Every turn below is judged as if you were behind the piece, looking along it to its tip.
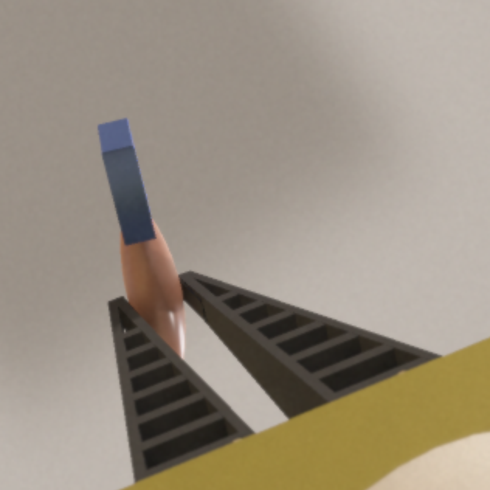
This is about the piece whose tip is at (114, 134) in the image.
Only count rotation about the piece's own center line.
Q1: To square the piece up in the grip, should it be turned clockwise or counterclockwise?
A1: clockwise
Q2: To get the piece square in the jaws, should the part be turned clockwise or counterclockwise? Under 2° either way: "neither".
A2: clockwise
